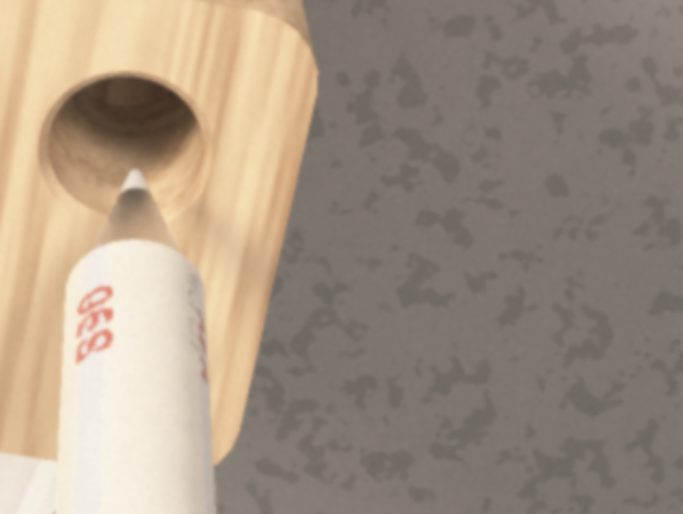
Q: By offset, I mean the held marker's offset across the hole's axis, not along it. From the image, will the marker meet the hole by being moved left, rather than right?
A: Yes
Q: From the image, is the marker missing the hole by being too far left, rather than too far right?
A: No
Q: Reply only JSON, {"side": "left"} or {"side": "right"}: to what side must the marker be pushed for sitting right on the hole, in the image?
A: {"side": "left"}
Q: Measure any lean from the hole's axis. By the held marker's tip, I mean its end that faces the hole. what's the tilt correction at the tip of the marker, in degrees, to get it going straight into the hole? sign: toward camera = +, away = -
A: -9.3°
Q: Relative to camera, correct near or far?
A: Near
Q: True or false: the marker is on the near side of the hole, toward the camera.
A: False
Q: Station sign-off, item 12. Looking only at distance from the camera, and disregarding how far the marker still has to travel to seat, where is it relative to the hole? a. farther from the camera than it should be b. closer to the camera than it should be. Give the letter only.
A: a
